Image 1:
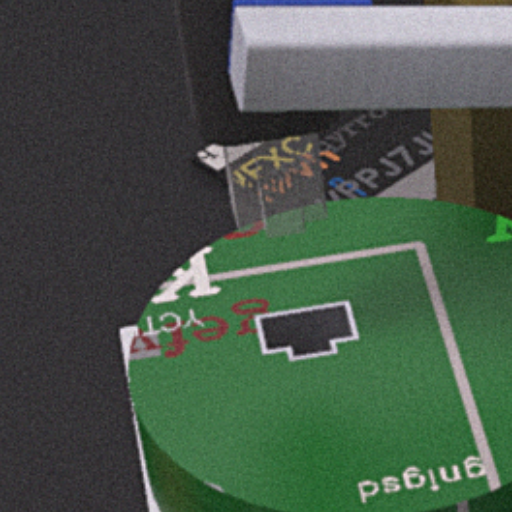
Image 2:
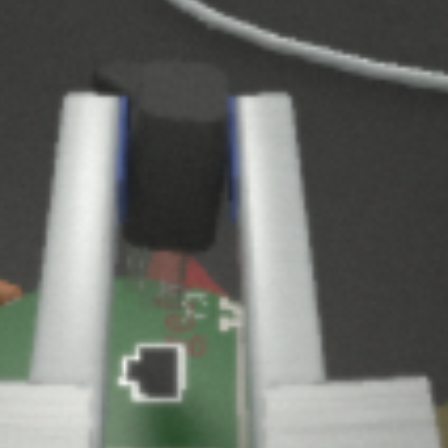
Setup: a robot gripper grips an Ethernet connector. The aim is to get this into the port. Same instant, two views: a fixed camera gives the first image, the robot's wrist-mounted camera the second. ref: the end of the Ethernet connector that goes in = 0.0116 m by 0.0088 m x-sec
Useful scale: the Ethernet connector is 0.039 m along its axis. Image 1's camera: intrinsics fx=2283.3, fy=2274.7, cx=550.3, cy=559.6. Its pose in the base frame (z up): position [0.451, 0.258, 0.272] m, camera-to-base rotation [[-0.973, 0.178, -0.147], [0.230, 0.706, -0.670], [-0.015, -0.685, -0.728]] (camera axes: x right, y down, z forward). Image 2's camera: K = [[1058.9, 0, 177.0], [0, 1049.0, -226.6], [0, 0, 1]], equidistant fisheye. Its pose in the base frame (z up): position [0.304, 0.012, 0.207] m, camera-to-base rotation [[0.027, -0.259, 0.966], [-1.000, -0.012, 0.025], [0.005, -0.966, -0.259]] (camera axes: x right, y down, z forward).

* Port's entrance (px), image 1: [306, 327]
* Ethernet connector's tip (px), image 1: [279, 214]
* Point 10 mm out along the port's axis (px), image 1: [299, 271]
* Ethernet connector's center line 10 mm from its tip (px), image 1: [270, 148]
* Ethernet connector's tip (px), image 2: [159, 285]
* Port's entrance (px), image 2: [159, 372]
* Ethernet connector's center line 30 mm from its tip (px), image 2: [178, 140]
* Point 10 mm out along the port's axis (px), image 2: [158, 333]
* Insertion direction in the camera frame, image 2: [0.00, 0.97, 0.26]
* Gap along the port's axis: 20 mm
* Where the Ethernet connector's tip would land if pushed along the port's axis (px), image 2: [160, 365]
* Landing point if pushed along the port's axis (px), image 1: [294, 328]
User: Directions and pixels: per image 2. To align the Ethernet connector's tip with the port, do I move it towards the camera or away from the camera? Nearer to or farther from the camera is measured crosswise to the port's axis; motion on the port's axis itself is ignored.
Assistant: Towards
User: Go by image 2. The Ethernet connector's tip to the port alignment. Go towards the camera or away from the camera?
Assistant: Towards
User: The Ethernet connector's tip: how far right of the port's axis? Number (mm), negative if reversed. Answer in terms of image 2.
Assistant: 0
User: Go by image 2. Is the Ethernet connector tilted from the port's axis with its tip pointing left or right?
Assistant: Left
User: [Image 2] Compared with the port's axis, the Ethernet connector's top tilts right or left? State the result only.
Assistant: Right
